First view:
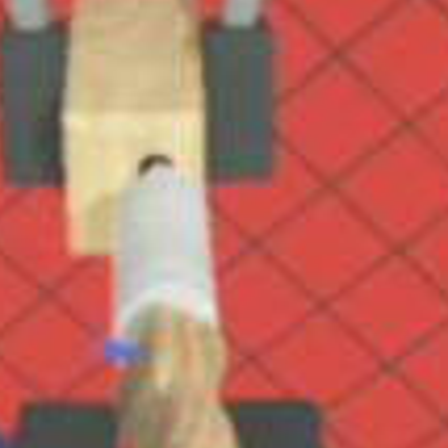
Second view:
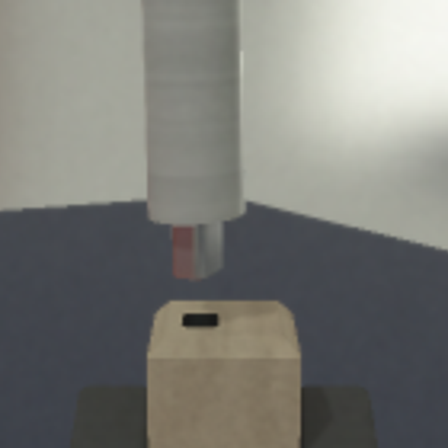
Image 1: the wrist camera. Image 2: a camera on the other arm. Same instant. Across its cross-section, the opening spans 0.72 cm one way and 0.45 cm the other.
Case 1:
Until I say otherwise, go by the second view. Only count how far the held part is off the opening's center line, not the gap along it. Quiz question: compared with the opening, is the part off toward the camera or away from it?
Toward it
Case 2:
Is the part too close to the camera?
Yes.
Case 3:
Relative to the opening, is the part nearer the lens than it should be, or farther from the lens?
Nearer
